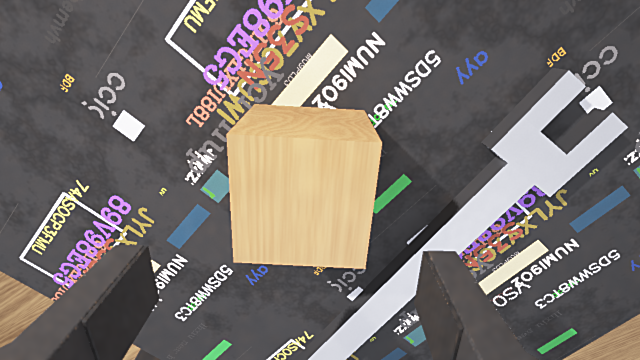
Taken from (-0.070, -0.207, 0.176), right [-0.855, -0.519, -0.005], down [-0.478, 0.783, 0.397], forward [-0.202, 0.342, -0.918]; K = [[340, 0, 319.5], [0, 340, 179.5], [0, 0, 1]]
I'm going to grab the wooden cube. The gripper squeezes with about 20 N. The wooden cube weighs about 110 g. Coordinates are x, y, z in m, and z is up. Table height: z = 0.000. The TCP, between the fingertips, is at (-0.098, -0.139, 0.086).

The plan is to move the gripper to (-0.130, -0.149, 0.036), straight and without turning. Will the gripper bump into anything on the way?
Yes.
